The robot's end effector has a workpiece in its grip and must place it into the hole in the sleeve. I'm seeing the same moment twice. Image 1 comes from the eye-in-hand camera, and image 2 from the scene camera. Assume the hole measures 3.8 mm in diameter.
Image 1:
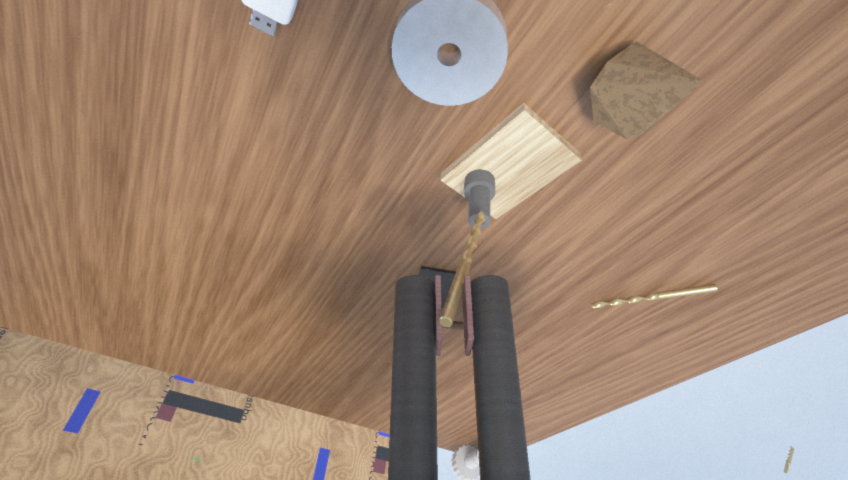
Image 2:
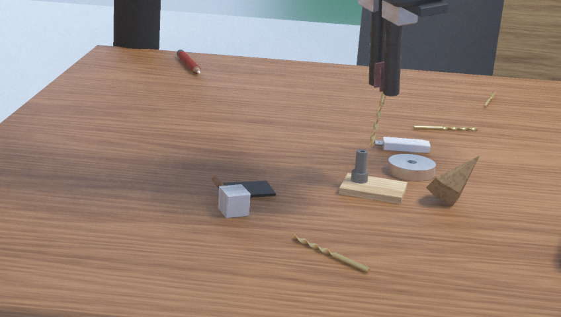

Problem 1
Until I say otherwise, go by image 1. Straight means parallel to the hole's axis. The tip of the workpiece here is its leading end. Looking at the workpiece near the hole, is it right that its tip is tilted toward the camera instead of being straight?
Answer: No
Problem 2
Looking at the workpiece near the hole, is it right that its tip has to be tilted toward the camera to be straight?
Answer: Yes
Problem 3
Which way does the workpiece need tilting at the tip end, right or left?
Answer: Left
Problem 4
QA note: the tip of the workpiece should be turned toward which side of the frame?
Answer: Left
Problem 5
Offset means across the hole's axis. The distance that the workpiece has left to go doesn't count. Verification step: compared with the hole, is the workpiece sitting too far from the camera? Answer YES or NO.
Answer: NO
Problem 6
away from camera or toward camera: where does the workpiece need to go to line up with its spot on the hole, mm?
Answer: away from camera, 6.4 mm
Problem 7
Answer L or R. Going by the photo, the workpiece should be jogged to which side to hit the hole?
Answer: L
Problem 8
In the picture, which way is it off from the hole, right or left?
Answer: right
